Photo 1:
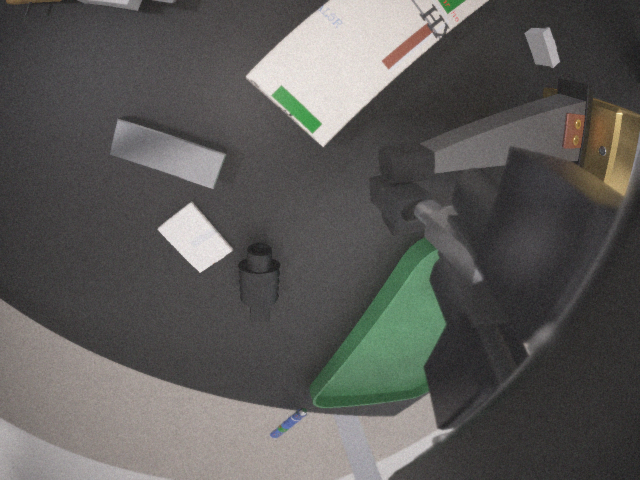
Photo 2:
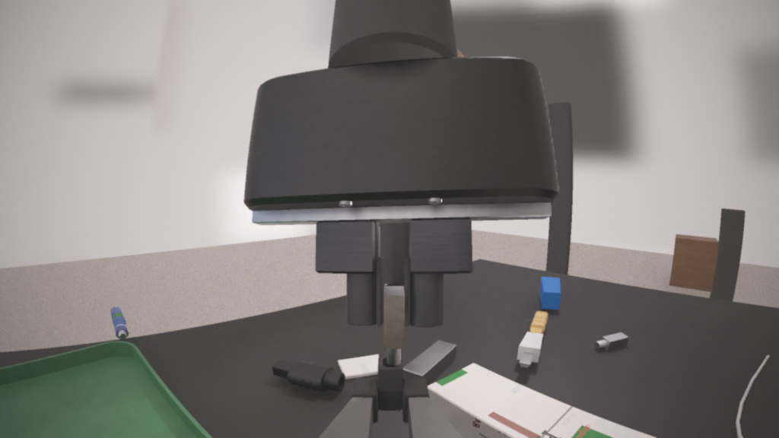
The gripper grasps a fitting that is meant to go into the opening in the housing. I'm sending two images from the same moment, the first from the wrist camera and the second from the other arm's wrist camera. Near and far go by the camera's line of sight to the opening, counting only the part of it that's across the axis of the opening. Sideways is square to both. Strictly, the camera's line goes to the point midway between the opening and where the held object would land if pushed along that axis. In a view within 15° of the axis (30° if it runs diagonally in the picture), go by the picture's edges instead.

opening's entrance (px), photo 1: (414, 211)
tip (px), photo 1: (424, 208)
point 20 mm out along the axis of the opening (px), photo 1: (451, 243)
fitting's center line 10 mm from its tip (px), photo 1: (442, 222)
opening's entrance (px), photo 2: (390, 361)
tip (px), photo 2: (393, 360)
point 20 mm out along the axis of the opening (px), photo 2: (390, 319)
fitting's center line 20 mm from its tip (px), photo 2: (393, 318)
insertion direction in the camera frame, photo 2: [0.00, 0.99, 0.11]
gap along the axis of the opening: 2 mm
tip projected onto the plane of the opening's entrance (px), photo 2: (393, 364)
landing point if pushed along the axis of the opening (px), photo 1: (421, 206)

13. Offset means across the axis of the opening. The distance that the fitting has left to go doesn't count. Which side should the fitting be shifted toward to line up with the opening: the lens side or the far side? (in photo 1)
the lens side

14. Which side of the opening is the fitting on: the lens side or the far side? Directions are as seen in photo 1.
the far side

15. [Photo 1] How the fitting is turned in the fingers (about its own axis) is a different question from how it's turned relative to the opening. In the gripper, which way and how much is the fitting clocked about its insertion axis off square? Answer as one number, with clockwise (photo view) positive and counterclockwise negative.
-8.6°

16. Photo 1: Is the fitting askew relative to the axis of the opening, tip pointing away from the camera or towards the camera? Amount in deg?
0.0°

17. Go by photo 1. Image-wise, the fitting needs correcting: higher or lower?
Lower

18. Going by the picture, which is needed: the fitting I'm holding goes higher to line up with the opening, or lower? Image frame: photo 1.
lower
